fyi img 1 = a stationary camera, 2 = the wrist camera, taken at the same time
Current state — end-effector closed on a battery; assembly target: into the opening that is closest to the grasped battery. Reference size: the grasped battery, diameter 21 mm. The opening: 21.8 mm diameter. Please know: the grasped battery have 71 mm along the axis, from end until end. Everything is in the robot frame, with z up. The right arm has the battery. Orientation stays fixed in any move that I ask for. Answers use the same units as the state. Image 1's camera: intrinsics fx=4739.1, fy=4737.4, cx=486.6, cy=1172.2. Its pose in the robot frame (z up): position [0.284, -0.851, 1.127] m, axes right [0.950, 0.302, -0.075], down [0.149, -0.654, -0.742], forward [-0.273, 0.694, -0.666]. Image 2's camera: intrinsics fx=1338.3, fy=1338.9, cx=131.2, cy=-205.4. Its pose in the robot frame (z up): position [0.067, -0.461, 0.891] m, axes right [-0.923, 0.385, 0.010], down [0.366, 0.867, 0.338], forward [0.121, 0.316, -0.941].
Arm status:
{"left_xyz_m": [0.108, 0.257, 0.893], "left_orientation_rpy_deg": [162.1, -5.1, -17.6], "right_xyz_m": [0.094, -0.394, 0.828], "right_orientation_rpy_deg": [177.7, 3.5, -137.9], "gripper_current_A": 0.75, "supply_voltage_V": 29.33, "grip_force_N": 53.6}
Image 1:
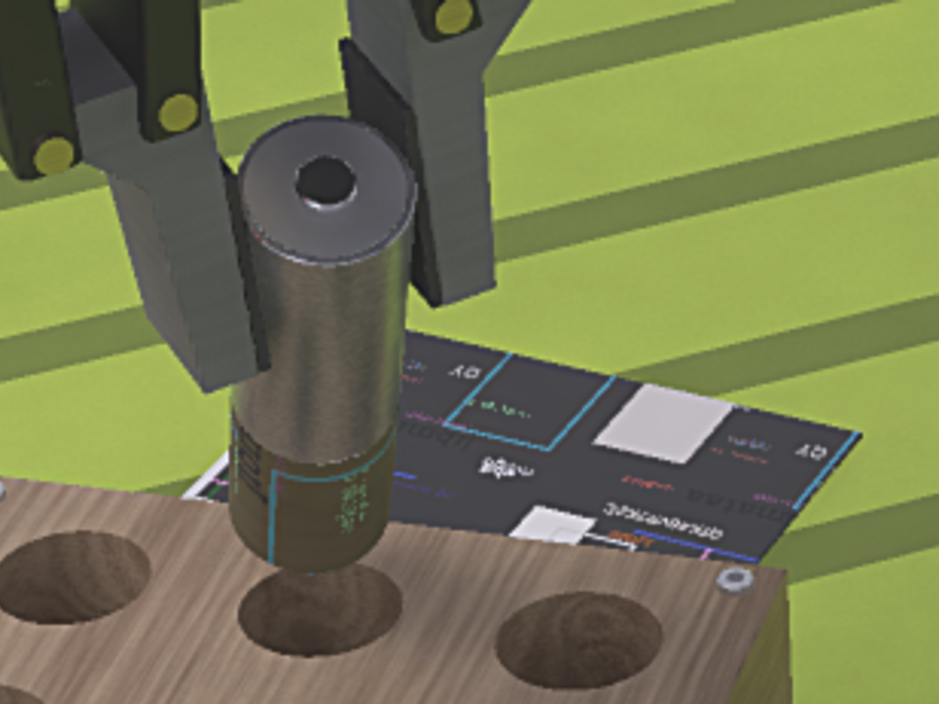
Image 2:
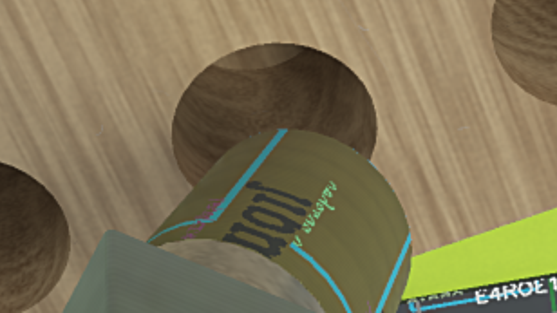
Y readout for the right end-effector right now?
-0.394 m

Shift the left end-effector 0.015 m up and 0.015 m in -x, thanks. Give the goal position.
[0.093, 0.257, 0.908]

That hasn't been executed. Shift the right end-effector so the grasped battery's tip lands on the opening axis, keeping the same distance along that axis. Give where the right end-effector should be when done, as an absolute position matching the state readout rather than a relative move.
[0.094, -0.396, 0.828]
